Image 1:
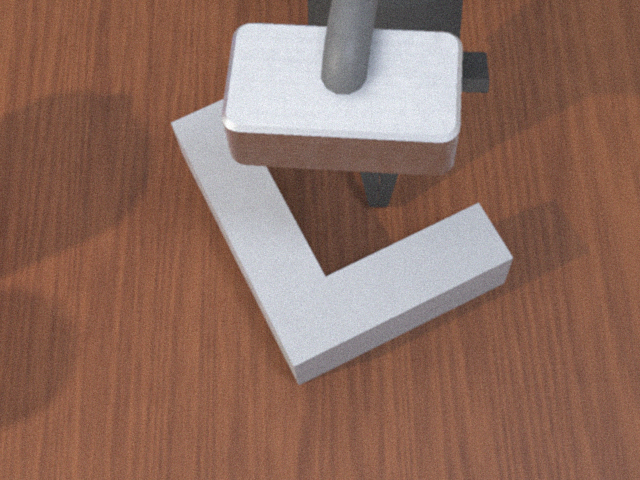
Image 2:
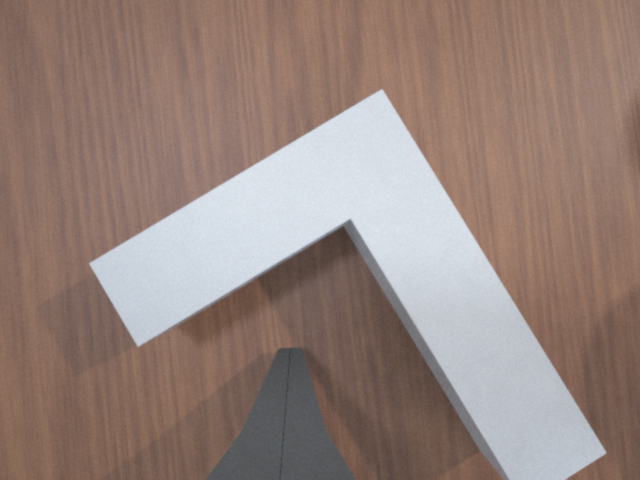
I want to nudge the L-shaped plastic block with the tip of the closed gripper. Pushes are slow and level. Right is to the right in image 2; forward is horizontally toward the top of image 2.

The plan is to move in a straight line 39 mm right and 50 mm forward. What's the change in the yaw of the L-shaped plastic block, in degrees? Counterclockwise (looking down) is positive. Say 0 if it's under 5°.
0

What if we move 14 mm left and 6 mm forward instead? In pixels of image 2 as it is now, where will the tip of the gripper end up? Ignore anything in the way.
(253, 335)
